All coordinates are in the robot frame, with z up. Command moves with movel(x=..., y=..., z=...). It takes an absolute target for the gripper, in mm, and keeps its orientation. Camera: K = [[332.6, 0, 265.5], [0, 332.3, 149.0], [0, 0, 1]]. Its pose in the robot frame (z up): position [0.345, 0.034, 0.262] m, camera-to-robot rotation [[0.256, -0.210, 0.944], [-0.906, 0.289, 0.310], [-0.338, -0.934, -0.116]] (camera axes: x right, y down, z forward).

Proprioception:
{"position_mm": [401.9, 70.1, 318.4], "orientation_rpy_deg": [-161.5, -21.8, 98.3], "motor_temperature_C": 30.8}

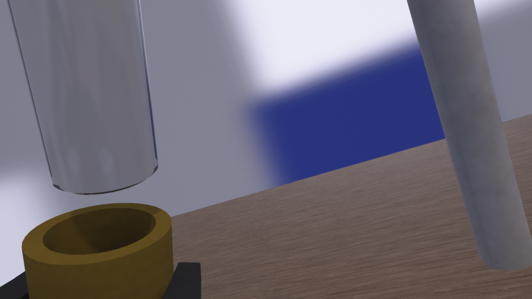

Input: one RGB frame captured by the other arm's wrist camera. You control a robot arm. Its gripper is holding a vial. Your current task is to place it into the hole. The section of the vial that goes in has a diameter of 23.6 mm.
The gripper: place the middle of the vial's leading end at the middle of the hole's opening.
movel(x=398.1, y=74.4, z=306.6)
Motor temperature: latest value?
30.8 C
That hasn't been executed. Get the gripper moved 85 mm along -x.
movel(x=316.9, y=70.1, z=318.4)
